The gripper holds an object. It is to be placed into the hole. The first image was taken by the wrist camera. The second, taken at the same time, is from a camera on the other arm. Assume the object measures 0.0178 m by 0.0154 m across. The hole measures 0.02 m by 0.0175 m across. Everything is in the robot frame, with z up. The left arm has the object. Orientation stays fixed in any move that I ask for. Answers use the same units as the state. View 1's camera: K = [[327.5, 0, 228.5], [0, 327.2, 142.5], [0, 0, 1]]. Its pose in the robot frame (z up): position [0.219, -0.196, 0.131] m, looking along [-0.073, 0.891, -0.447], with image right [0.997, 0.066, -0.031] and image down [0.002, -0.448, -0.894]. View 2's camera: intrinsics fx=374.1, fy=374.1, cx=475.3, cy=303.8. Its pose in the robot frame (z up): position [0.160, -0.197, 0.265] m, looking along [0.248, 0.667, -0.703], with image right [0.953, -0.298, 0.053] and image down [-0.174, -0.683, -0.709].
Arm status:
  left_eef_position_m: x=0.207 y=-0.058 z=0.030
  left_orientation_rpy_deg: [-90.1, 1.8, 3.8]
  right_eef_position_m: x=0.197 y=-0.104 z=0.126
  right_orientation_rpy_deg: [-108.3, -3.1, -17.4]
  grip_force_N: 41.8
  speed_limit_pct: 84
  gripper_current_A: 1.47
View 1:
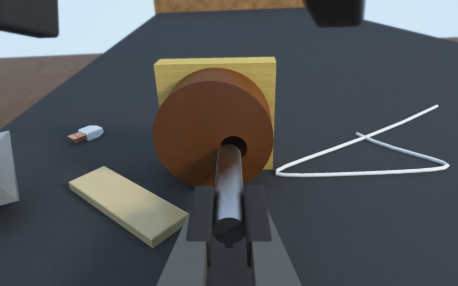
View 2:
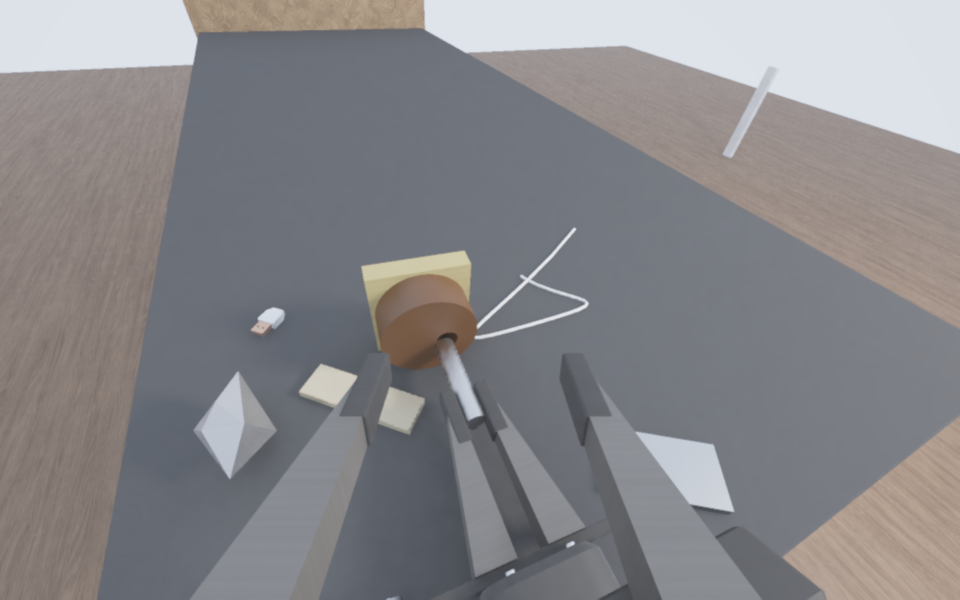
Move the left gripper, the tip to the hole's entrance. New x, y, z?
x=0.210 y=-0.057 z=0.035
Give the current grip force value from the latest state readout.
41.8 N
